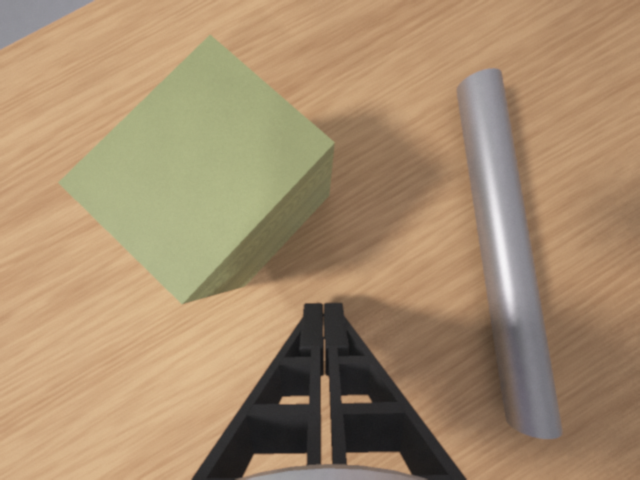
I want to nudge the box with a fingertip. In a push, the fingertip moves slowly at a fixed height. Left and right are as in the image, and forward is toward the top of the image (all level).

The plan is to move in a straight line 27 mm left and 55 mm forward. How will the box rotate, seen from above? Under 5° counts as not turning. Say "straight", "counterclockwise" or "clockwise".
counterclockwise

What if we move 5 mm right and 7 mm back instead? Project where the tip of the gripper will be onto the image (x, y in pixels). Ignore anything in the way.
(334, 331)
